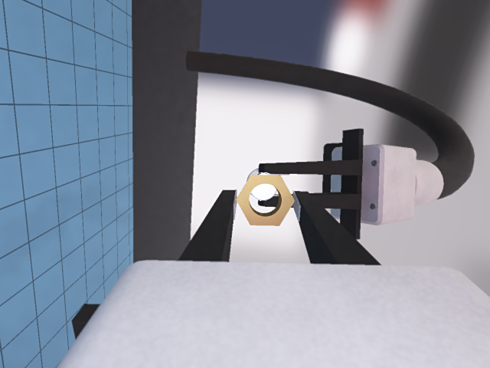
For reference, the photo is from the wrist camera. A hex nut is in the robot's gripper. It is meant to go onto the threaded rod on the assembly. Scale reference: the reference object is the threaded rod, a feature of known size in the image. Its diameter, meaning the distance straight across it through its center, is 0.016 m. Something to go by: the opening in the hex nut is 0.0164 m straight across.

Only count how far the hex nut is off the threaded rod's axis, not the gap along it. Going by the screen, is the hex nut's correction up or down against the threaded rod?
The correction is up on the screen.
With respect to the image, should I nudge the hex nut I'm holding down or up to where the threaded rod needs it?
up
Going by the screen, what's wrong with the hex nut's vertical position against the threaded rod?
It's low
